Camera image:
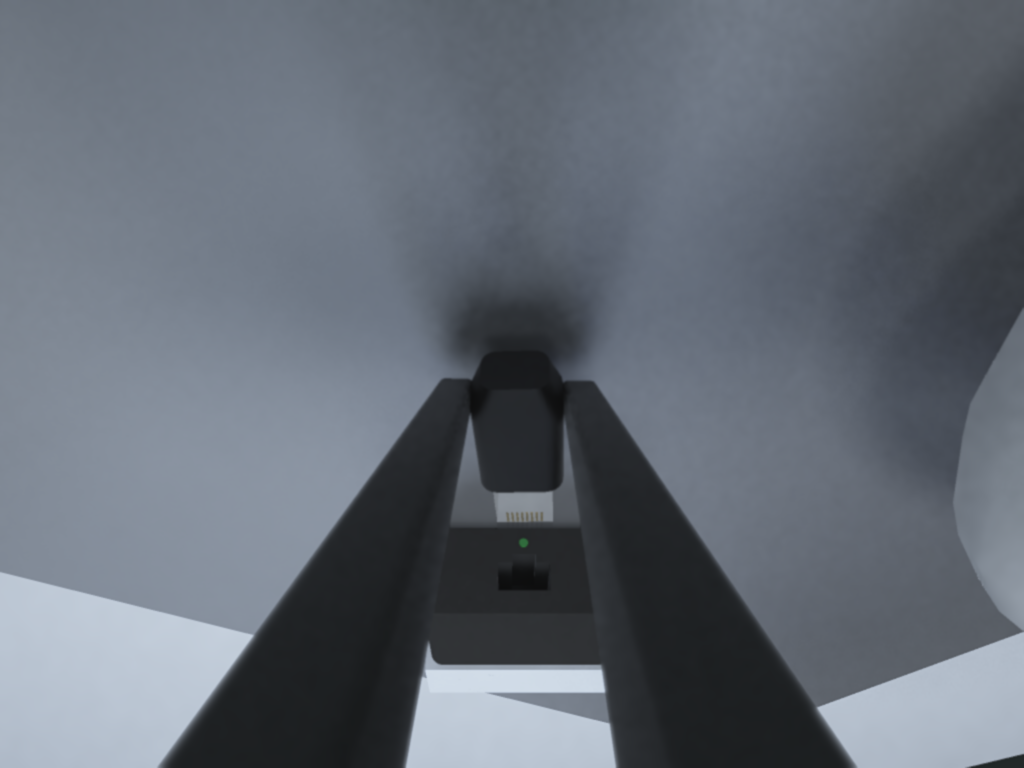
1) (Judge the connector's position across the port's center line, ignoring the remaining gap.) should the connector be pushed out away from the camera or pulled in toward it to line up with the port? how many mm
pulled in toward the camera, 5 mm
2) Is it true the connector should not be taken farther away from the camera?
Yes
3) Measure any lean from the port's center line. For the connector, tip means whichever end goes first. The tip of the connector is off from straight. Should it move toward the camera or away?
toward
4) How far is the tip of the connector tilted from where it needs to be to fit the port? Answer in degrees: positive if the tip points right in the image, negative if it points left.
+3°
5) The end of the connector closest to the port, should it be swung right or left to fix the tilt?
It should be swung left.
